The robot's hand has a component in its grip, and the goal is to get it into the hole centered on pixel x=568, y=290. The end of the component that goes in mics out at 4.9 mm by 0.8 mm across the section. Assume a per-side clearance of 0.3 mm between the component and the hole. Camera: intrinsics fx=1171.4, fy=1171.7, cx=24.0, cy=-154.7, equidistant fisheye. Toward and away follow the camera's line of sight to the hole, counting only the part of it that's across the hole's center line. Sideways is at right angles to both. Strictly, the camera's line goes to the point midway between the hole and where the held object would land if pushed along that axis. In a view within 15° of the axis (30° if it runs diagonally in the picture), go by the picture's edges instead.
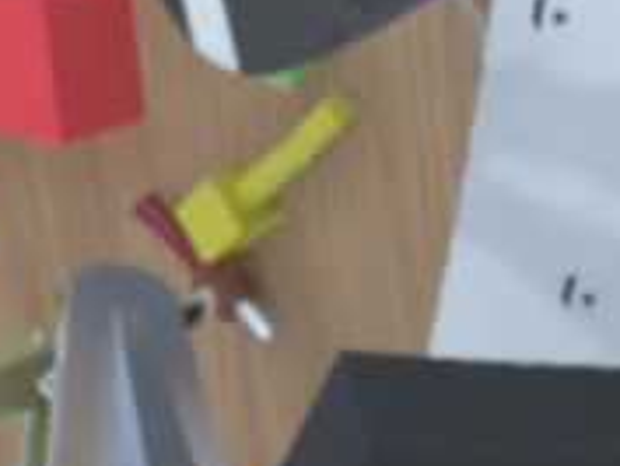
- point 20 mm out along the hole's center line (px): (488, 349)
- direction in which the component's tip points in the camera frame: [0.81, -0.02, 0.58]
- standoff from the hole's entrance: 42.7 mm
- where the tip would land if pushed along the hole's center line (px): (407, 208)

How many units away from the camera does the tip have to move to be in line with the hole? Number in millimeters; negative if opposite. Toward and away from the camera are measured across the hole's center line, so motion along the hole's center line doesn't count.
-18.1

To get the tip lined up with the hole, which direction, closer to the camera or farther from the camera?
closer

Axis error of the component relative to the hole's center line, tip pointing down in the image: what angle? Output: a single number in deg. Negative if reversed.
3

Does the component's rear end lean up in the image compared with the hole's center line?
yes

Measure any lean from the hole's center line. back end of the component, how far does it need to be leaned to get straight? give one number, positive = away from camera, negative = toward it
+4°

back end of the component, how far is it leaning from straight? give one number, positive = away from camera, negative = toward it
-4°

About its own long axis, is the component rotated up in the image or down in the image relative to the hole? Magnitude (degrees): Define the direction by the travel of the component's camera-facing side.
Unclear from this view: somewhere between 7° up and 23° down. I'd look again from closer, or from another side.
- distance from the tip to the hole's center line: 29.4 mm
